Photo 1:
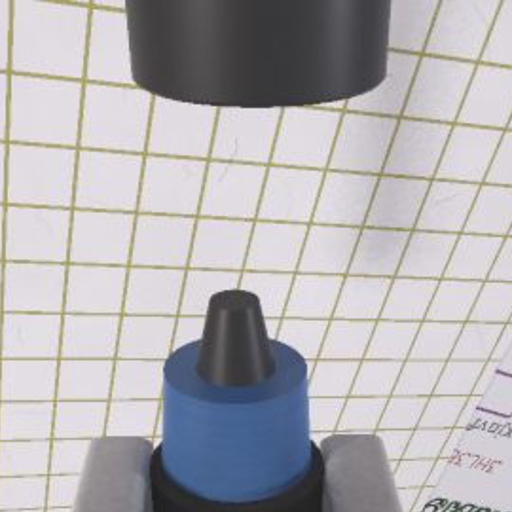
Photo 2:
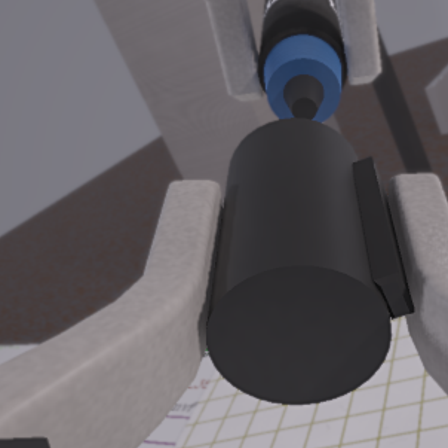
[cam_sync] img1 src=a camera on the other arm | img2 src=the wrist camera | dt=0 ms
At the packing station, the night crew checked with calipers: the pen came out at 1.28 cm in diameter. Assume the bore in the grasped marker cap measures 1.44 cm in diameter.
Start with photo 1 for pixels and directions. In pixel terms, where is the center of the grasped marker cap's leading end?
(259, 76)
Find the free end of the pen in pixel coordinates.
(234, 299)
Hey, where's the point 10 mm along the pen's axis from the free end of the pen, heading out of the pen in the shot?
(232, 168)
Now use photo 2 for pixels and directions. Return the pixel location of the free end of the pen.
(304, 109)
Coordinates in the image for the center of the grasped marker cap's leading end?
(294, 177)
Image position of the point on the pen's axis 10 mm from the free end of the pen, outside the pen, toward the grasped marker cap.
(305, 140)
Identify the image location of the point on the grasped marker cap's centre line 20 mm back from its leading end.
(297, 271)
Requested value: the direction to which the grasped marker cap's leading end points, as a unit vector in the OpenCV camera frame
[-0.05, -0.52, 0.85]
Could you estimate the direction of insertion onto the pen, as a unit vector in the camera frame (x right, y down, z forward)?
[-0.04, -0.53, 0.85]
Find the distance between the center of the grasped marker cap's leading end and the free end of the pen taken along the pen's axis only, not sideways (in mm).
15.6 mm
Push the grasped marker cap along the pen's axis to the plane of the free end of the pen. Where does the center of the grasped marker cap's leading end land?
(294, 125)
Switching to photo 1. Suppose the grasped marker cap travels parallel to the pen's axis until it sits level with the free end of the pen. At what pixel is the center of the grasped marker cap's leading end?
(258, 287)
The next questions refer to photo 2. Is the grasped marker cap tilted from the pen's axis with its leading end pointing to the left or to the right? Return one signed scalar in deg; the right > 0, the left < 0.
-1
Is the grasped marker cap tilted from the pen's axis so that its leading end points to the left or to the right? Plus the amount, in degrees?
Left, 1 deg
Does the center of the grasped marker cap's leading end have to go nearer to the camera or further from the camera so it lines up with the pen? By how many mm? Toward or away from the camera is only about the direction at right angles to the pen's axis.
Nearer, 2.5 mm
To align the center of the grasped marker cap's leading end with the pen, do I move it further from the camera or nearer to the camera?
Nearer
